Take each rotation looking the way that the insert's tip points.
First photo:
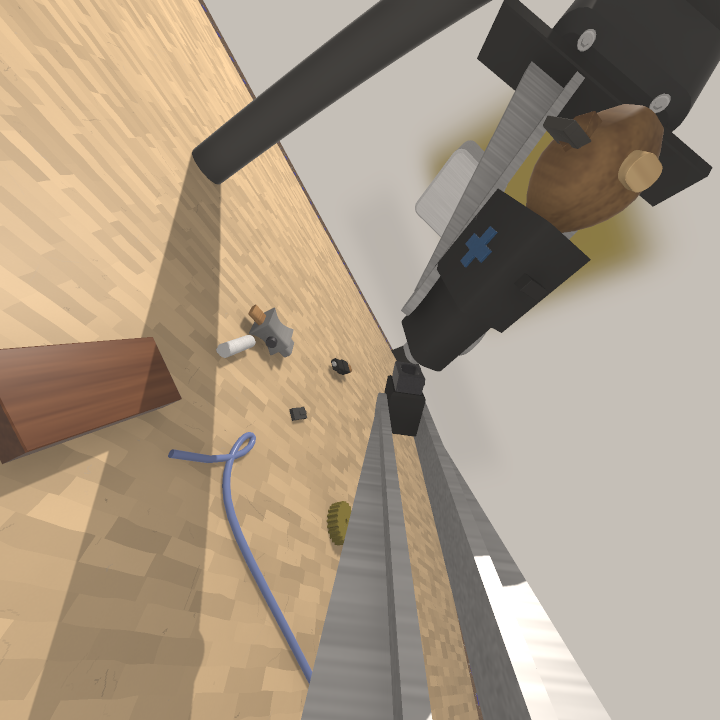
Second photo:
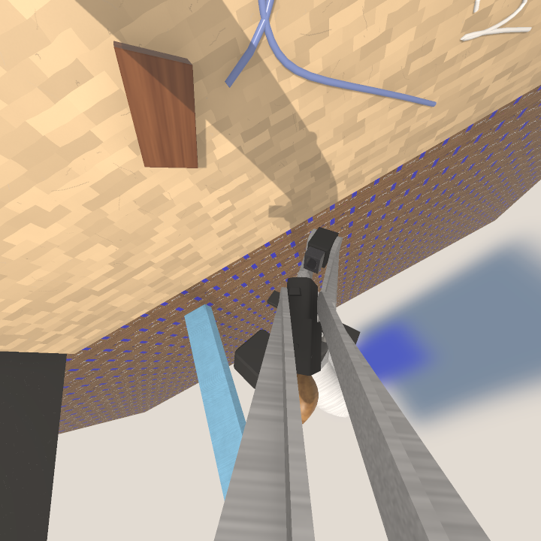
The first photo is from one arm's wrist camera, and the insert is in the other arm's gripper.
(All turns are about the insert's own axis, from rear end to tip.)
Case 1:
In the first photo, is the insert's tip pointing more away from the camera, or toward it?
away
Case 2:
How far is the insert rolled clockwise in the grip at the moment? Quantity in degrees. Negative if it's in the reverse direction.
-28.4
